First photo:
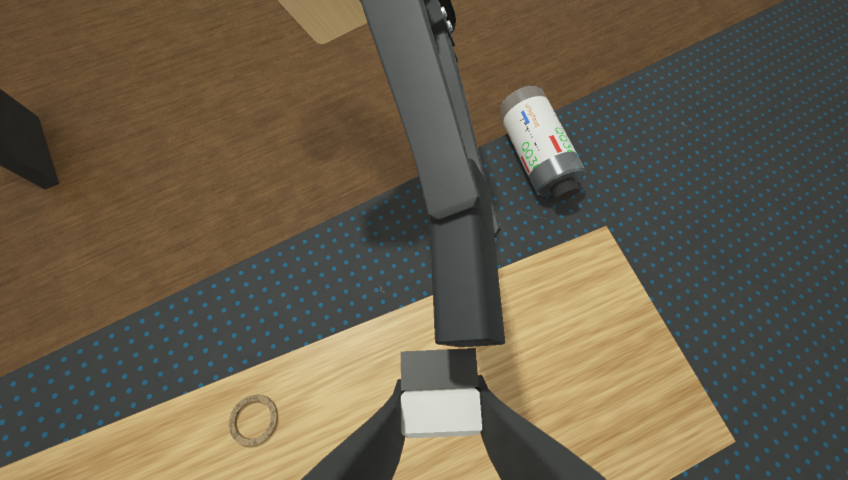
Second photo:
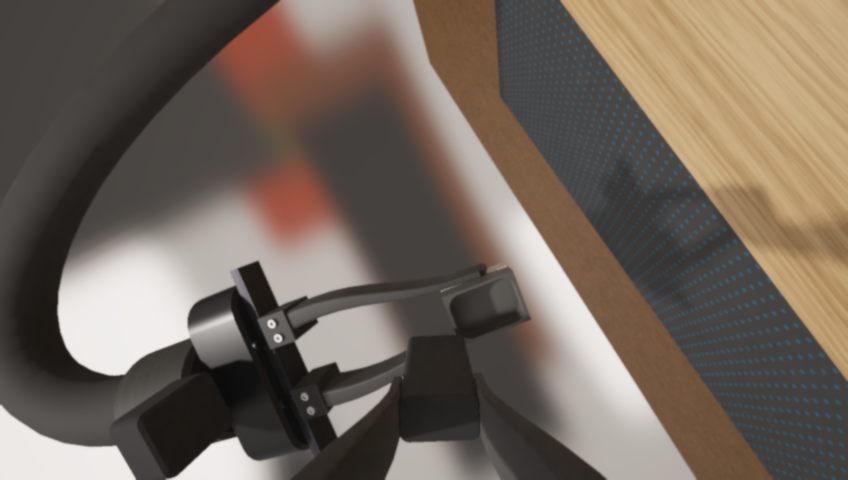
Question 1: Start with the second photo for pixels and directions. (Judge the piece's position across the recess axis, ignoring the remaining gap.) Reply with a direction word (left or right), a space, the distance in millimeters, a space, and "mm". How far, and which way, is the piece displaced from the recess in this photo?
left 25.2 mm
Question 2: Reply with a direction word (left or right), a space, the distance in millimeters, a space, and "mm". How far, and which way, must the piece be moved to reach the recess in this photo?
right 25.2 mm
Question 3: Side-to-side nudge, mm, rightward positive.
25.2 mm
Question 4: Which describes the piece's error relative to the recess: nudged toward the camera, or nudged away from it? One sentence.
It's nudged away from the camera.
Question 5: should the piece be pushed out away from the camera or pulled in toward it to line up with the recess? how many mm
pulled in toward the camera, 13.6 mm
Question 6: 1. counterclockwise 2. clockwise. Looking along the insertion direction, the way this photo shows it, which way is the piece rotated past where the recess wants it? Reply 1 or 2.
2
